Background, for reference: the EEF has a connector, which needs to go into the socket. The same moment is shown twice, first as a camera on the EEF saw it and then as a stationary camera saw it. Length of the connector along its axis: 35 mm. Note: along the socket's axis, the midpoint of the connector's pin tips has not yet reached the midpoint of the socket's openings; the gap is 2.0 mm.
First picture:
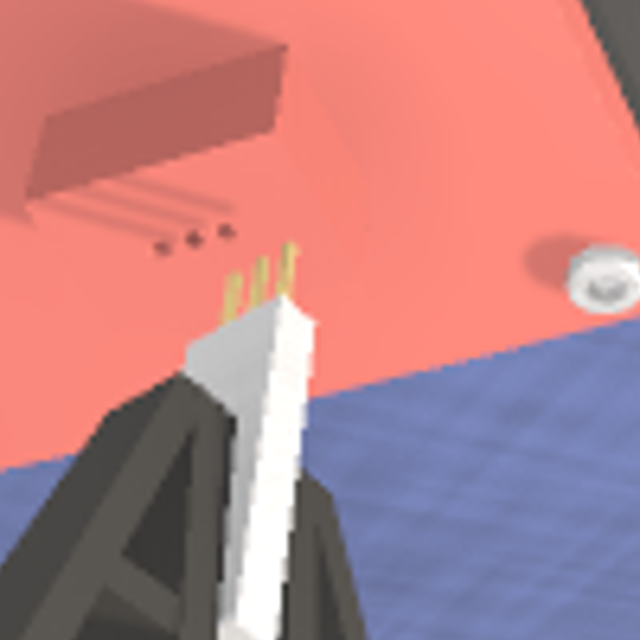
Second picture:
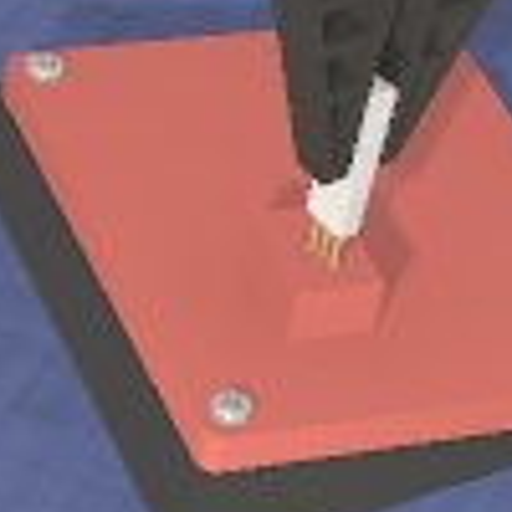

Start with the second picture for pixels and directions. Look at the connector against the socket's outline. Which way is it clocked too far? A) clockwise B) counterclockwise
B
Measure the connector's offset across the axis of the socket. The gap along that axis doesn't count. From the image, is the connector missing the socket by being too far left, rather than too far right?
No
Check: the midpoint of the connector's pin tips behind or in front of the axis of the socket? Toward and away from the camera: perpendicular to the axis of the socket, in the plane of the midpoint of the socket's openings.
in front
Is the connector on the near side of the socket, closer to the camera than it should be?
Yes
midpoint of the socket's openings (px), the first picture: (192, 241)
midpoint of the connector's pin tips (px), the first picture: (262, 261)
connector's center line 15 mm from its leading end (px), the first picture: (238, 413)
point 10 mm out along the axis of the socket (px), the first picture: (175, 341)
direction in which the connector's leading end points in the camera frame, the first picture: [0.05, -0.58, 0.81]
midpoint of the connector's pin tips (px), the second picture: (320, 258)
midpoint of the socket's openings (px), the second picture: (316, 247)
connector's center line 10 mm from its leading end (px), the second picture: (335, 208)
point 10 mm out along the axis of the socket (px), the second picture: (328, 197)
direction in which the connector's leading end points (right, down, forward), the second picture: [-0.25, 0.86, 0.45]
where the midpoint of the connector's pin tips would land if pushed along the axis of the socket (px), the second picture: (318, 268)
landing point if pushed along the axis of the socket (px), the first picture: (265, 241)
